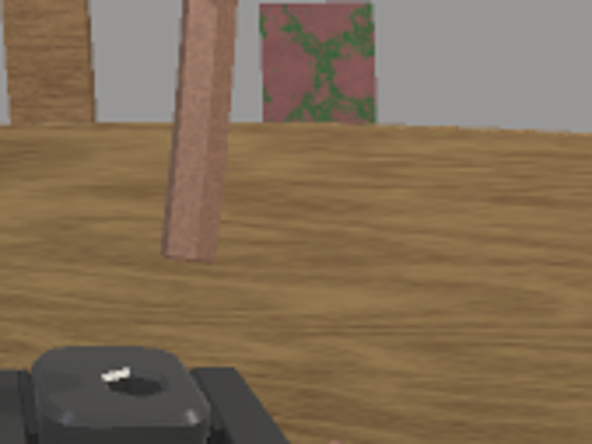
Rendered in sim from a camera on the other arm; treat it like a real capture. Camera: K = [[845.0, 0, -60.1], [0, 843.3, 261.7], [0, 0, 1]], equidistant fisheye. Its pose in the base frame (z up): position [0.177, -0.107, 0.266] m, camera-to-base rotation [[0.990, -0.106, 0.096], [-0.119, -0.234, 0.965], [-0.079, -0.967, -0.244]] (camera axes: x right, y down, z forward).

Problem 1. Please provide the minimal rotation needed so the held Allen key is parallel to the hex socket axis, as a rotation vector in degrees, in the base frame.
[8, -6, -1]
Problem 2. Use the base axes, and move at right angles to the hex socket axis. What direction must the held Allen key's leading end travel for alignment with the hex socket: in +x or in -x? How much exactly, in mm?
-x, 5 mm
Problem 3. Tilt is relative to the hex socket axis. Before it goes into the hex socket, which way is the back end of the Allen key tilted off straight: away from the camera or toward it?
The back end is tilted 10° away from the camera.
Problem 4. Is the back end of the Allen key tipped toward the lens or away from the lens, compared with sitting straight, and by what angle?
Away from the lens, 10°
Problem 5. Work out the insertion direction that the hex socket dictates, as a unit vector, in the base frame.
[-0.08, 0.02, -1.00]
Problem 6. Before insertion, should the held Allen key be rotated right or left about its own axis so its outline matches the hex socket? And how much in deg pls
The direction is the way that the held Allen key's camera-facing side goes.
Unclear from this view: somewhere between 21° left and 8° right. A closer look or another angle would help.
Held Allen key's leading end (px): x=187, y=259
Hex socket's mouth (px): x=136, y=382
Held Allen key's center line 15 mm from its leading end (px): x=201, y=123
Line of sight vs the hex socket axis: 68°
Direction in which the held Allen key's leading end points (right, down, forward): [-0.09, 0.99, 0.10]
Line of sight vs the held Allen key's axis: 86°
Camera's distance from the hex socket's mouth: 9.7 cm
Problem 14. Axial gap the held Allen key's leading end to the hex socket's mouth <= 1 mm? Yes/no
No
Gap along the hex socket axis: 14 mm
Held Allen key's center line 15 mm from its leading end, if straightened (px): x=195, y=122
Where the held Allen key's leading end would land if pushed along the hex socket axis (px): x=176, y=381
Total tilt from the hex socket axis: 11°
